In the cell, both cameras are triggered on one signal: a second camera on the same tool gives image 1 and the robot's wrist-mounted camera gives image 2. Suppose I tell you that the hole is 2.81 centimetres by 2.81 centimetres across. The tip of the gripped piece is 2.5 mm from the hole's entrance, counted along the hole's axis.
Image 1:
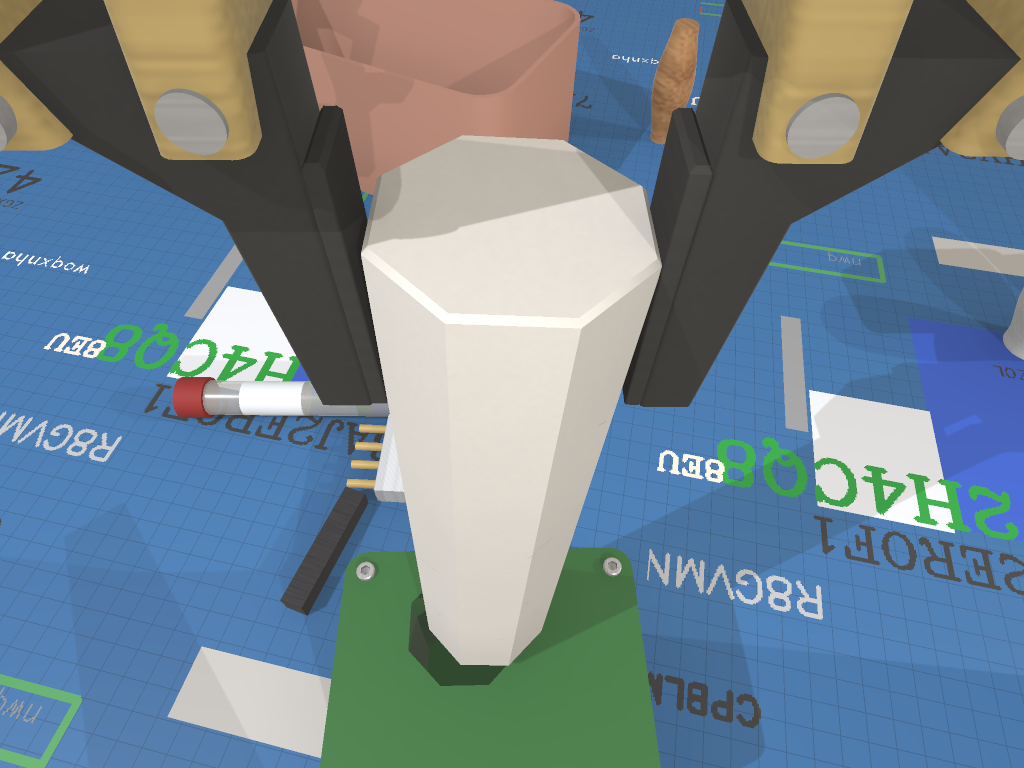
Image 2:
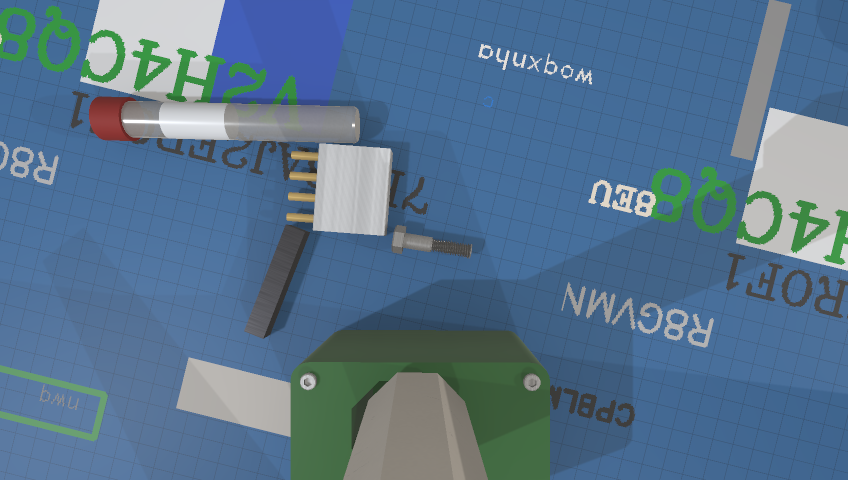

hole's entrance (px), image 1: (465, 624)
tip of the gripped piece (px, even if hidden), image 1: (486, 607)
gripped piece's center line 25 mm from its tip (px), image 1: (488, 571)
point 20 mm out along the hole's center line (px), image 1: (461, 600)
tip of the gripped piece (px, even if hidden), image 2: (416, 420)
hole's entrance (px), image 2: (399, 428)
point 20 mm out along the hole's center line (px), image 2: (393, 459)
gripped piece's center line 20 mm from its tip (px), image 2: (416, 448)
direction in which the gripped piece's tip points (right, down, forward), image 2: [-0.03, 0.01, 1.00]
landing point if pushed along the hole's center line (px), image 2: (416, 417)
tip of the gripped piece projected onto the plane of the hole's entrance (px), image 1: (486, 610)
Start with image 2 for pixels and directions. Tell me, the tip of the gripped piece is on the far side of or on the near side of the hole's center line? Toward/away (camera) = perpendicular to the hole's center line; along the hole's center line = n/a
near side
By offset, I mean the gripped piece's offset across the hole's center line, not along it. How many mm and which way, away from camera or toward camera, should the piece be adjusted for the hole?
4.2 mm away from the camera.
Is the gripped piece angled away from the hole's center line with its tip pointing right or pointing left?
left
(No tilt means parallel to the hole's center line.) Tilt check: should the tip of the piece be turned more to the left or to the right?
right
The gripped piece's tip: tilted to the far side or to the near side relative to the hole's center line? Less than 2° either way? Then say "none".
none
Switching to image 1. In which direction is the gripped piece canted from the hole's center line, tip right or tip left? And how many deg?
left, 2°
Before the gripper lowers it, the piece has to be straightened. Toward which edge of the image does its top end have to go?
Left
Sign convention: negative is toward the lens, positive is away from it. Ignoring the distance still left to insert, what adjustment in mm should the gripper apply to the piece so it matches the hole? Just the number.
-2.9
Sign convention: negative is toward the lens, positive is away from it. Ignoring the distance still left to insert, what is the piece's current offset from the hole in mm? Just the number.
2.9
